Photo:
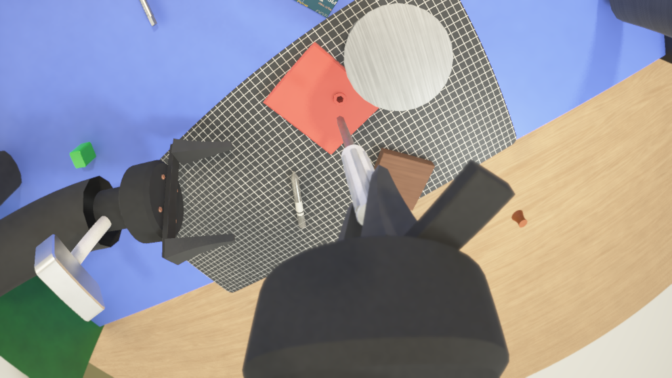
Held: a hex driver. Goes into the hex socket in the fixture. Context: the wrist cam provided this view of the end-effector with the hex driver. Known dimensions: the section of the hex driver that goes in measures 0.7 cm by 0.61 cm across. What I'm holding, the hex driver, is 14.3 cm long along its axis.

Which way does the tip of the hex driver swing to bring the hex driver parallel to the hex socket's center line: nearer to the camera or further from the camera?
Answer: nearer

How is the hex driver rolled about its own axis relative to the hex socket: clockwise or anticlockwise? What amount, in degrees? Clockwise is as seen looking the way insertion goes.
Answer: Unclear from this view: probably between 5.0° clockwise and 29.0° anticlockwise. A closer look or another angle would help.

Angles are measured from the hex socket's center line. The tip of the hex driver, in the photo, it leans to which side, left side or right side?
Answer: left

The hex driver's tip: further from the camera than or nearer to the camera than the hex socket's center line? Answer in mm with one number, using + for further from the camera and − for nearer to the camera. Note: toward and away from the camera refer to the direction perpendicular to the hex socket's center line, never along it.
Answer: 7.1

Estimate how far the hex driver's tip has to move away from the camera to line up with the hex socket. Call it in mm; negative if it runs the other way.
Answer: -7.1

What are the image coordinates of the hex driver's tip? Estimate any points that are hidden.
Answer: (340, 119)

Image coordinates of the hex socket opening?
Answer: (340, 99)

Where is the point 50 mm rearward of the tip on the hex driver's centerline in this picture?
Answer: (347, 140)

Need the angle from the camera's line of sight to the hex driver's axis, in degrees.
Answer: 19.2°

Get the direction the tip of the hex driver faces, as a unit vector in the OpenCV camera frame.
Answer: [-0.09, -0.52, 0.85]

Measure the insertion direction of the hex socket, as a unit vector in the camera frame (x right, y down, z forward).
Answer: [-0.02, -0.56, 0.83]

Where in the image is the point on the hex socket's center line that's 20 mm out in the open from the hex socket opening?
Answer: (341, 105)

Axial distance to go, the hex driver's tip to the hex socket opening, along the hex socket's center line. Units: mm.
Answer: Can't tell exactly at this size: roughly 8 to 39 mm. A closer look would help.

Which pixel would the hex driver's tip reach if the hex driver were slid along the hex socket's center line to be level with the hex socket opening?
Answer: (338, 106)

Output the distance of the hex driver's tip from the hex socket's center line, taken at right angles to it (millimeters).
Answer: 7.5 mm
